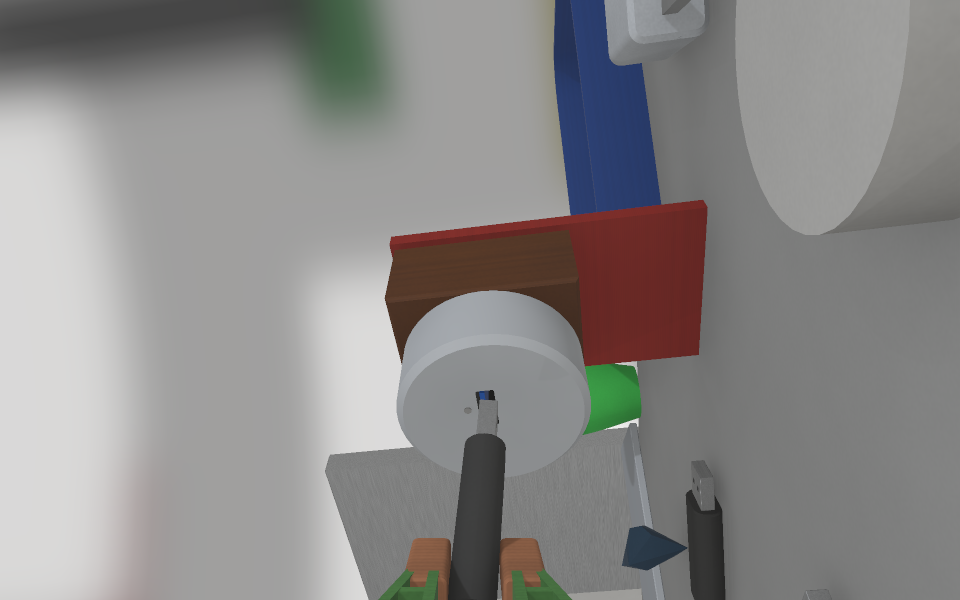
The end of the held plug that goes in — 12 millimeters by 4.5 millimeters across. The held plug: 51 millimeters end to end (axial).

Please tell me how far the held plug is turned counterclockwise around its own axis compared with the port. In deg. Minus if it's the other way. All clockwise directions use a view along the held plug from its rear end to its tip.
-8
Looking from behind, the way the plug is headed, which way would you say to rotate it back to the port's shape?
Counterclockwise.
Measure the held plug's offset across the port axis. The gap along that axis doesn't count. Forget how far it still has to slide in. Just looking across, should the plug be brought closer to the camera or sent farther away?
farther away
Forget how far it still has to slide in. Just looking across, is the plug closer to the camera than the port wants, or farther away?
closer
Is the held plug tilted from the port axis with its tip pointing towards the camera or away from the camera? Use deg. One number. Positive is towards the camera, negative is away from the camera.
7
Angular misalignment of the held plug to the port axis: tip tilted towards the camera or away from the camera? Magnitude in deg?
towards, 7°
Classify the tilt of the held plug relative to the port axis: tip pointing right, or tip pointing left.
right
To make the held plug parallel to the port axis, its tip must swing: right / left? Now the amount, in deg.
left, 4°
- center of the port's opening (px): (487,408)
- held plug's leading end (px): (488,415)
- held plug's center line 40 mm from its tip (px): (475,567)
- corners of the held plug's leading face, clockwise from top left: (479,398), (498,399), (497,430), (479,429)
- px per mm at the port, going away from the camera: 2.8
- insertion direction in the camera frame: [0.01, -0.57, 0.82]
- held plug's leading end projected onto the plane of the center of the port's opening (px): (488,390)
